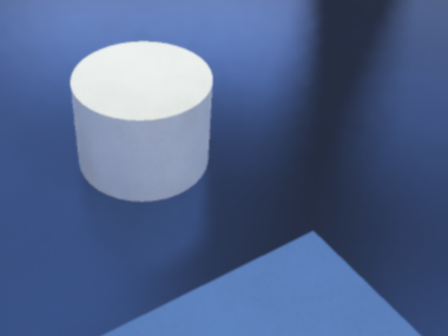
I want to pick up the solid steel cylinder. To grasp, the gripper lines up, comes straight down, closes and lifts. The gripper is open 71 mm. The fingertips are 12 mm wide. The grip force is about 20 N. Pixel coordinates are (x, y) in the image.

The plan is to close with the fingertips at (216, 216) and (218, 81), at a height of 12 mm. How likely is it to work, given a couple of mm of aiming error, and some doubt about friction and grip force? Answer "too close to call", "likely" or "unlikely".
unlikely
